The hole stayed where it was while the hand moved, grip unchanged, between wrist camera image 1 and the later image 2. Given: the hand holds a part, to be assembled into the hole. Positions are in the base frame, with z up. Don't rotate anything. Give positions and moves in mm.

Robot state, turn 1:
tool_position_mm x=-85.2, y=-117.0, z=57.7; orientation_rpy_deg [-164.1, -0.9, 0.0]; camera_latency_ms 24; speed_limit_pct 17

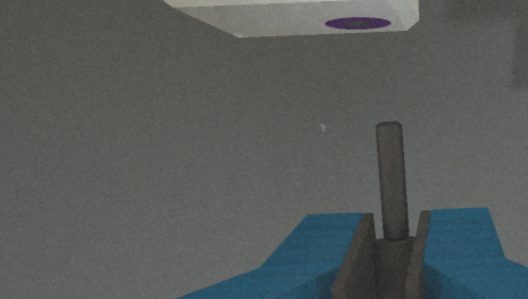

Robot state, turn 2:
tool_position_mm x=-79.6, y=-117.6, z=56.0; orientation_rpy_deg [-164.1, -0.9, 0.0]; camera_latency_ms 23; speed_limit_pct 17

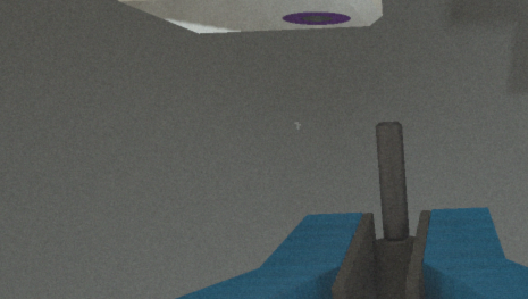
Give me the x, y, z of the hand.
x=-79.6, y=-117.6, z=56.0
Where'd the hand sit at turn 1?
x=-85.2, y=-117.0, z=57.7
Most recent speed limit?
17%
